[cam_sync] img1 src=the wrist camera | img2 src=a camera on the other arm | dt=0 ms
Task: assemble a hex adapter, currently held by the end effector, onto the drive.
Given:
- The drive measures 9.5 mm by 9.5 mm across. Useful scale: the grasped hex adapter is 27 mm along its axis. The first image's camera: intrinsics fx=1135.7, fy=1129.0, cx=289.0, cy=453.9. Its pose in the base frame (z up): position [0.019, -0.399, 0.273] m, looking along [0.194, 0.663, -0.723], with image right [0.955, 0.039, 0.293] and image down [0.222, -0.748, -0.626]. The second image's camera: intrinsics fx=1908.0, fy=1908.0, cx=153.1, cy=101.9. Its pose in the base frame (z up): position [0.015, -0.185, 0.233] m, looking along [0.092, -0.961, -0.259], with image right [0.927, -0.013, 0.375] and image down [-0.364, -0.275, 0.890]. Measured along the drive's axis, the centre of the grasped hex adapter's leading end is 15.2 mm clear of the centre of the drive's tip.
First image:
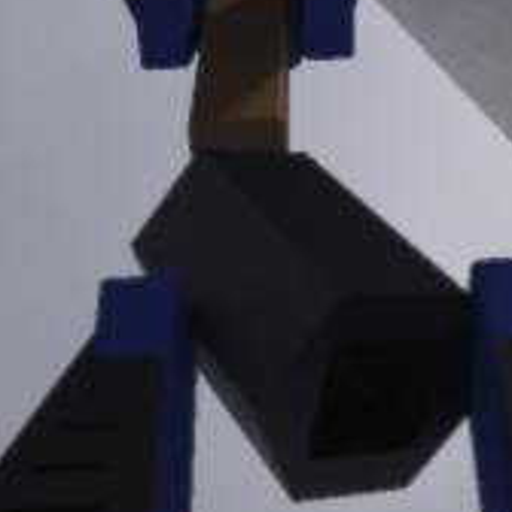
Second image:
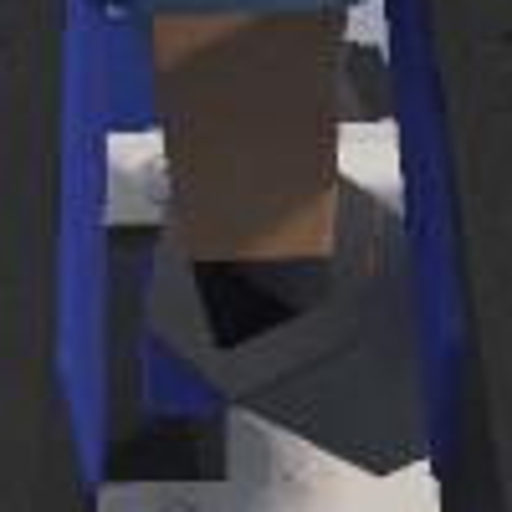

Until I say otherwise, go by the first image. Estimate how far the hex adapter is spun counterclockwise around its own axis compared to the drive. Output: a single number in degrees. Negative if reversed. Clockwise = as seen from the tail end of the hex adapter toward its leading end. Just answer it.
-16

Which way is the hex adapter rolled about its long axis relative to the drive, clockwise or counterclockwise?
Clockwise

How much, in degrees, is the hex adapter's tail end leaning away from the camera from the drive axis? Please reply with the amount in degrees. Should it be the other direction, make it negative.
-5

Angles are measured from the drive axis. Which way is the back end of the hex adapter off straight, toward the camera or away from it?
Toward the camera, by 5°.

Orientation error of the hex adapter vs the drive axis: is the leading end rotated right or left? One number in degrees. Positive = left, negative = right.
24

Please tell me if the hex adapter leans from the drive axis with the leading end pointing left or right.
Left
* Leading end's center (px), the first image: (235, 242)
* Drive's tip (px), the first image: (239, 165)
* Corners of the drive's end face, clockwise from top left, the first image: (186, 122), (284, 117), (289, 205), (197, 210)
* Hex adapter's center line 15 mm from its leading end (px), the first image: (307, 323)
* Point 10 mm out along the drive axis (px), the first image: (235, 214)
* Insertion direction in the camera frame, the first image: [0.00, -0.66, 0.75]
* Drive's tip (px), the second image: (253, 187)
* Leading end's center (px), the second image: (258, 264)
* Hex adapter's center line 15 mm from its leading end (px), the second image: (343, 319)
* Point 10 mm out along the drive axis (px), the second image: (255, 239)
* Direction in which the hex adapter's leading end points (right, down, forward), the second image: [-0.48, -0.35, -0.80]
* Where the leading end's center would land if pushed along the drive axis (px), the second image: (255, 188)
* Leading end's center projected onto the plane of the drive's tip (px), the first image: (240, 164)
